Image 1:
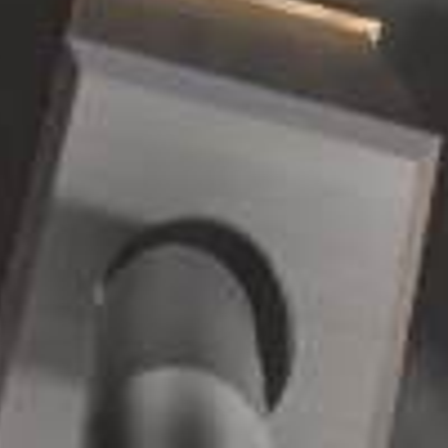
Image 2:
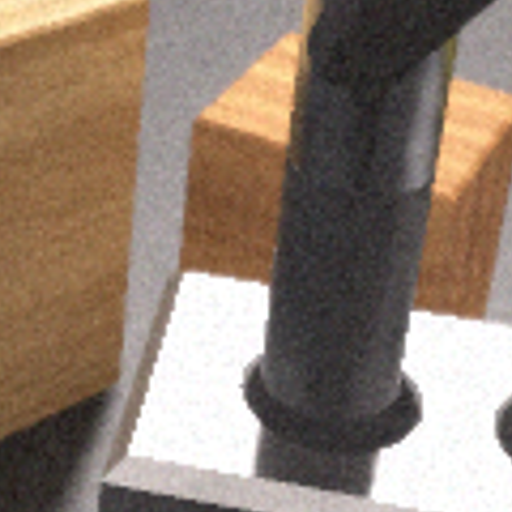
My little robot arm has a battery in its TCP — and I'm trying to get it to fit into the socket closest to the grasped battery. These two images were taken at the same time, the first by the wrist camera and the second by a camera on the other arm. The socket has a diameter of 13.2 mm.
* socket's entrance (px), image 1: [191, 332]
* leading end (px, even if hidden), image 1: [174, 333]
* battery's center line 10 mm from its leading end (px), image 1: [174, 401]
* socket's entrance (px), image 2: [332, 393]
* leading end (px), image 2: [328, 379]
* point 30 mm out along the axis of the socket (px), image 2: [384, 44]
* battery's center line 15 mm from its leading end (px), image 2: [353, 211]
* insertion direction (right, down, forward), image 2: [-0.05, 0.88, 0.47]
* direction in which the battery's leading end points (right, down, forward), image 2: [-0.05, 0.88, 0.47]
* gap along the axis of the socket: 2.2 mm
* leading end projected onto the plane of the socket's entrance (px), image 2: [325, 402]
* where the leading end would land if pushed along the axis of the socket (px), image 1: [174, 320]

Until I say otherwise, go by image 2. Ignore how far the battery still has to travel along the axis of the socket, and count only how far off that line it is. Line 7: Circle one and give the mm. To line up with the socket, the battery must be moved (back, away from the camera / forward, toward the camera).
Back, away from the camera, 1.3 mm

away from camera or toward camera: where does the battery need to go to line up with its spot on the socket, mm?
away from camera, 1.3 mm
